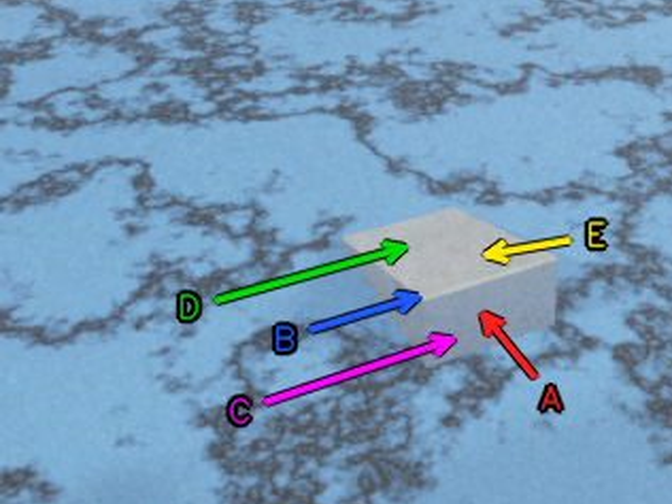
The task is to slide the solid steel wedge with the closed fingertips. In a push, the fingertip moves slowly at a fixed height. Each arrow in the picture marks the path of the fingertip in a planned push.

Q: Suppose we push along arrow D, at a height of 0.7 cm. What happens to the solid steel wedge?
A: It slides, and turns clockwise by about 30° (seen from above).
